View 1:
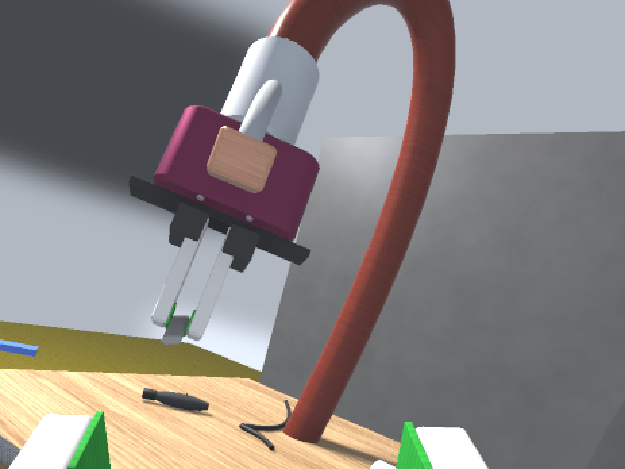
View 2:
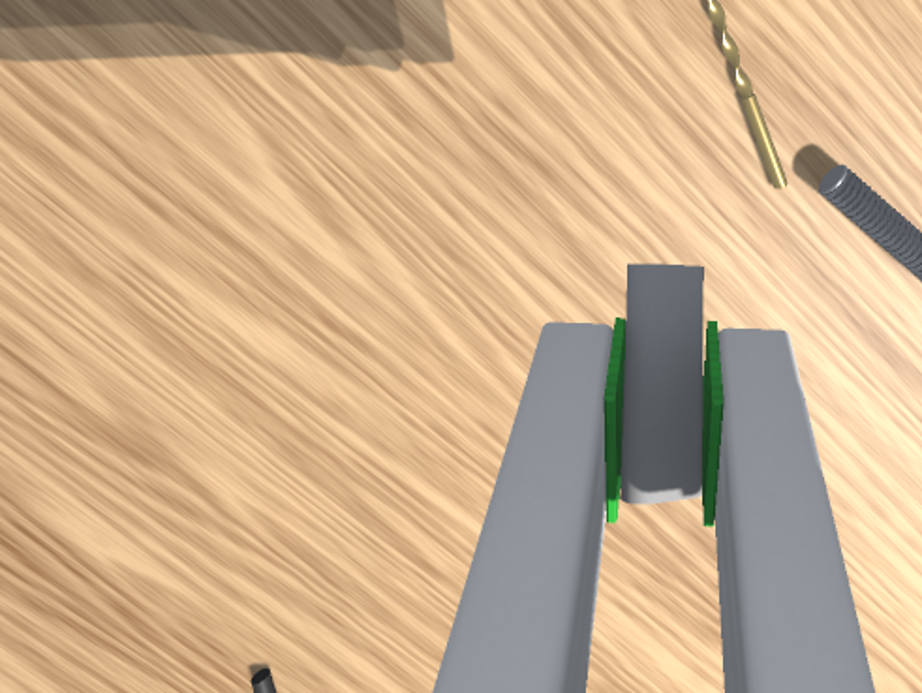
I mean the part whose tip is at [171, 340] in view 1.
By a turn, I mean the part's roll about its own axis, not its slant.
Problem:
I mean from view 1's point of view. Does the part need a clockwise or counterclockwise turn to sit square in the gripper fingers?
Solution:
clockwise
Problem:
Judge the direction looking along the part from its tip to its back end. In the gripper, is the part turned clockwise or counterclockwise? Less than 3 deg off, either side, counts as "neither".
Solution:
counterclockwise
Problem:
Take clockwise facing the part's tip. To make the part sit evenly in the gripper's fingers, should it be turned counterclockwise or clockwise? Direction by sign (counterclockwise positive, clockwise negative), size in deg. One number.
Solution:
-28
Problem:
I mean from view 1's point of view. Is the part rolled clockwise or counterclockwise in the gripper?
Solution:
counterclockwise
